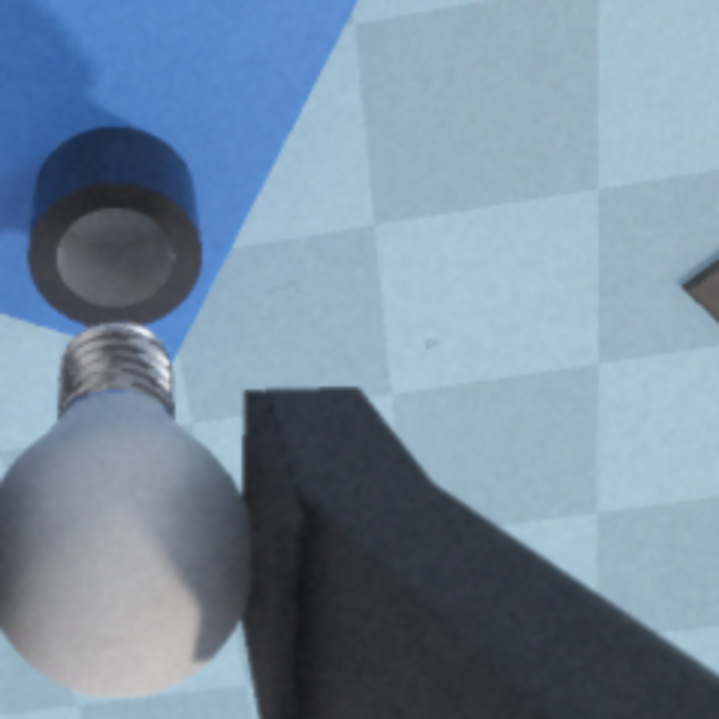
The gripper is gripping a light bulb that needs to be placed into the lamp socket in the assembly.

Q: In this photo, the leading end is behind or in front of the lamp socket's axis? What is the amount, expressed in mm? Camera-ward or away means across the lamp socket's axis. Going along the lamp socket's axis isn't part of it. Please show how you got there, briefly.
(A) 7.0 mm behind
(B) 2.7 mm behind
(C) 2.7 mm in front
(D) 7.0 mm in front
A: Leading end at (115, 364), lamp socket at (115, 258)
Gap along the axis ≈ 9.5 mm
Pushed straight in, it lands at (115, 312)
Its miss has a component of 53.2 px away from the viewer
Scale that way ≈ 7.57 px/mm
Offset = 53.2 / 7.57 = 7.0 mm
=> A
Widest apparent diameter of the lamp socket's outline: 116 px
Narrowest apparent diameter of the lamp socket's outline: 97 px
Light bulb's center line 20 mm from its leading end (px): (116, 500)
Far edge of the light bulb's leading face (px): (116, 407)
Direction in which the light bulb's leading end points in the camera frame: [0.01, -0.50, 0.86]
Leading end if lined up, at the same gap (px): (115, 309)
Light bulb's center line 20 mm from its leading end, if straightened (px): (116, 500)
